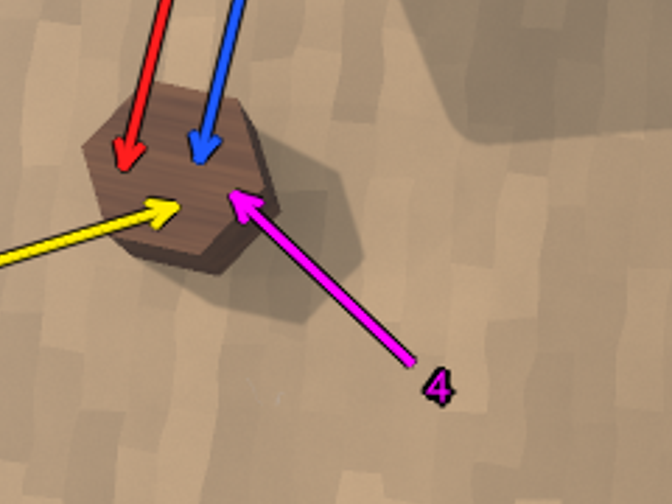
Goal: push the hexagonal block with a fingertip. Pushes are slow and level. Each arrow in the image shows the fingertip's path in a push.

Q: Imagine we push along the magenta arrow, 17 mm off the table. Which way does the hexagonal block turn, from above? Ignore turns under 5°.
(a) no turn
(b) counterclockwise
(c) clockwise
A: b
